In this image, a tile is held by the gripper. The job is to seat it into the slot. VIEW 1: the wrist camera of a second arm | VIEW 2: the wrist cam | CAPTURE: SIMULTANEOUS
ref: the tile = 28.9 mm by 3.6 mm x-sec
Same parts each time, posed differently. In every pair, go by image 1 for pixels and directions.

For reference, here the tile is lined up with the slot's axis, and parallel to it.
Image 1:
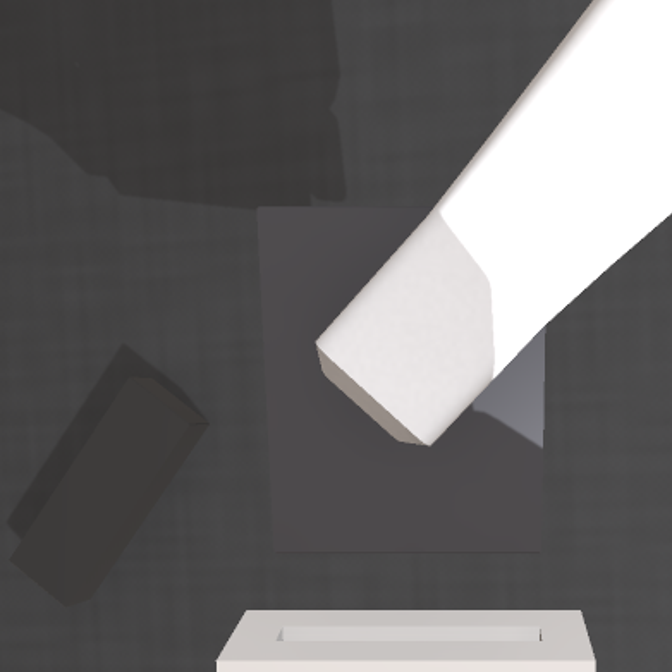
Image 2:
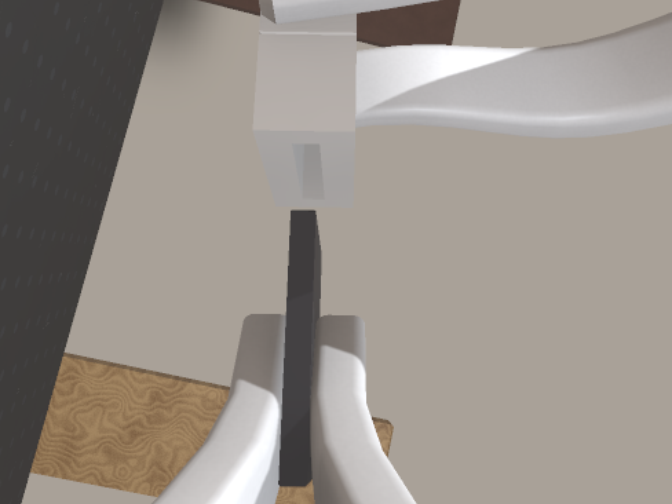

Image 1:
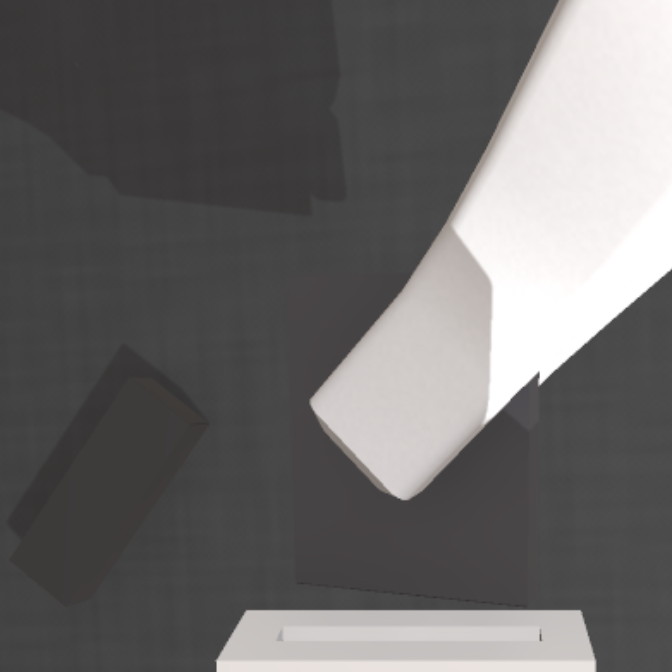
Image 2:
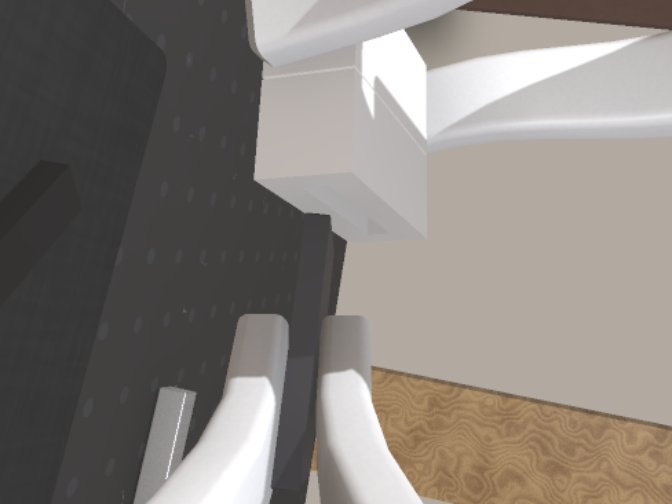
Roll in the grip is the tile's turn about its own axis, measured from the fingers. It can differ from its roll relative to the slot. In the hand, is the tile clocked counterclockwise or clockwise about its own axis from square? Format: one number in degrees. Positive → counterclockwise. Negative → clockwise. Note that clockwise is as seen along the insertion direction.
0
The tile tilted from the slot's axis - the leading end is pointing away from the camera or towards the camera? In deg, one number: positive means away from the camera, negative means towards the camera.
-4
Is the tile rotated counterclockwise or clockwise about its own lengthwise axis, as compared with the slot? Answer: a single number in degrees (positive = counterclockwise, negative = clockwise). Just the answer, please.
-20
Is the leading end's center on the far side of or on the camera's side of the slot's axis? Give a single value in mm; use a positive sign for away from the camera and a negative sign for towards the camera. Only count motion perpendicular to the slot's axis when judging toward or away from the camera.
4.8
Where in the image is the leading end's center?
(412,591)

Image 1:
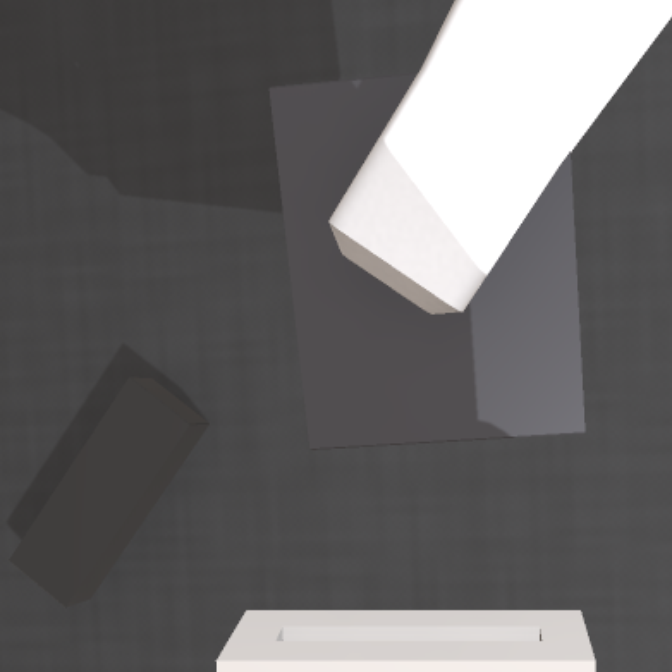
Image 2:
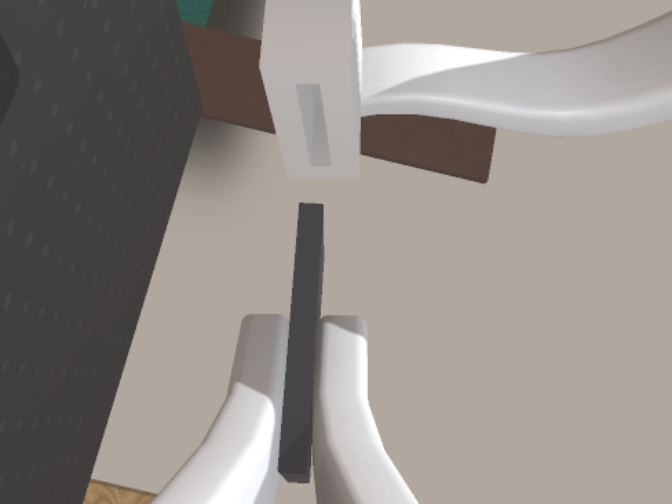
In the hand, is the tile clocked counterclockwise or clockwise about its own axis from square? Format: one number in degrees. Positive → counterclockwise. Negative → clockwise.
-1
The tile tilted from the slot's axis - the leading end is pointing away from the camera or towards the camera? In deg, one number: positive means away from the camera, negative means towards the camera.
-2
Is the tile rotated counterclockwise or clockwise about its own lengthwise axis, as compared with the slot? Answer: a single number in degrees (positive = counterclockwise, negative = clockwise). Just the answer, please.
-5
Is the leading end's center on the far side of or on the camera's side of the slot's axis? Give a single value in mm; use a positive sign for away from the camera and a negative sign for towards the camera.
-1.3
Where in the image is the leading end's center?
(447,439)

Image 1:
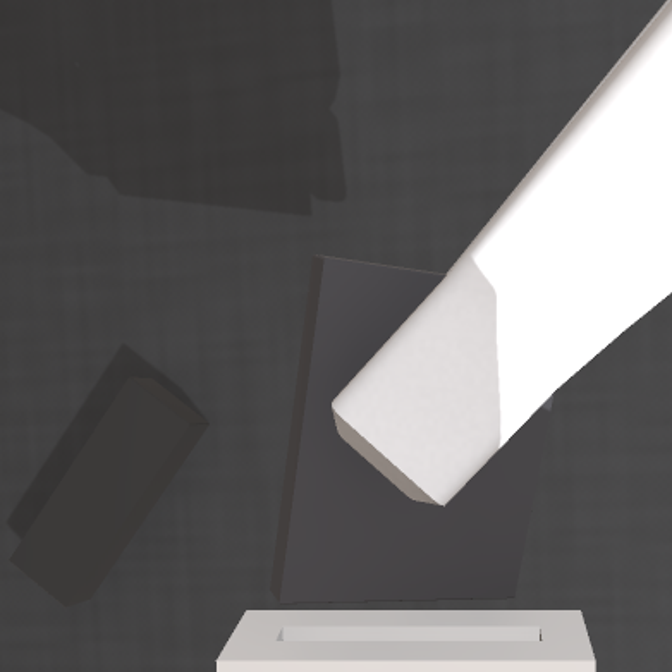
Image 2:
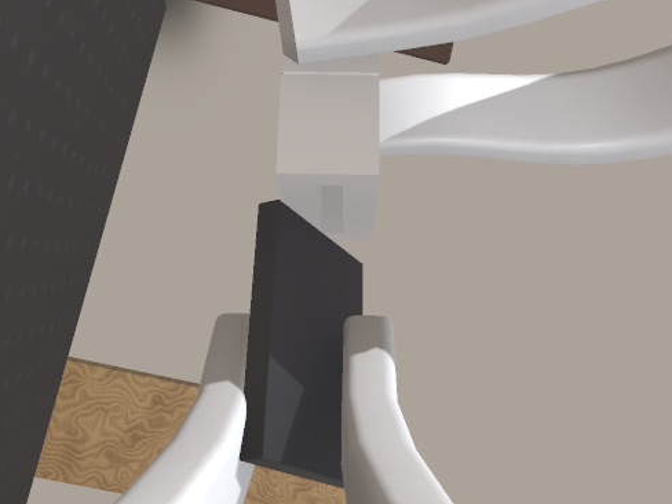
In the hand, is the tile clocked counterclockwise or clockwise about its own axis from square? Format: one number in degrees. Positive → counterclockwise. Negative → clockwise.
27
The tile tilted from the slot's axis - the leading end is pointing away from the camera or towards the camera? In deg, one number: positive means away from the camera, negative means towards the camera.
1
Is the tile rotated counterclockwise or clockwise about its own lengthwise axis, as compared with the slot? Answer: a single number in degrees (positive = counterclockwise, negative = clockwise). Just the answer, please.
27
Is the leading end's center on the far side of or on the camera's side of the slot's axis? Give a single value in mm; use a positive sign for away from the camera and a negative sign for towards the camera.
2.6
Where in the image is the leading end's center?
(397,595)

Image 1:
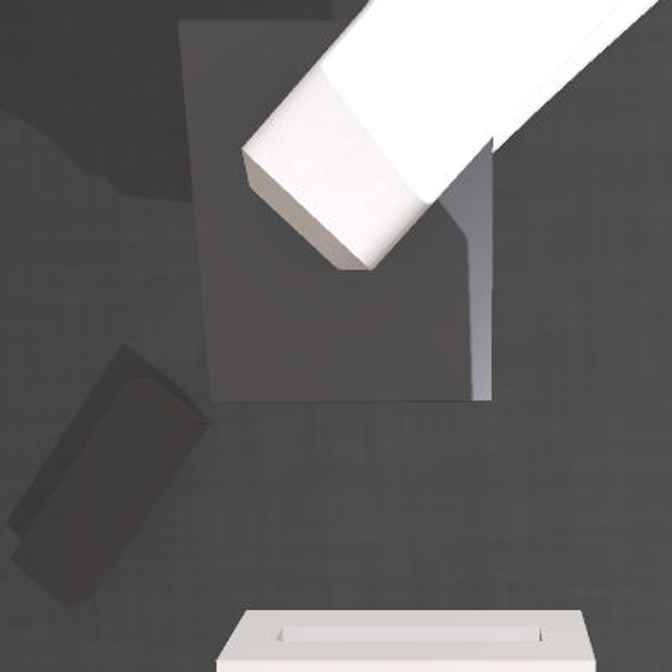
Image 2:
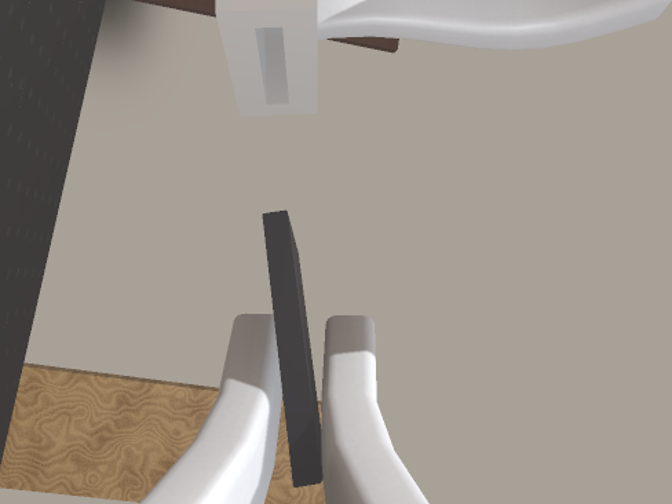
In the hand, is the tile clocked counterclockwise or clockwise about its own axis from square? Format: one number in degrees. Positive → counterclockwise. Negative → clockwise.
0
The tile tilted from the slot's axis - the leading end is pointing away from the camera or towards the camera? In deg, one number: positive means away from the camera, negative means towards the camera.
5
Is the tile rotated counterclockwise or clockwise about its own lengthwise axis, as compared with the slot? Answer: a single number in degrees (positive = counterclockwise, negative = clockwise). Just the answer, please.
2
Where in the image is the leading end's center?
(353,398)
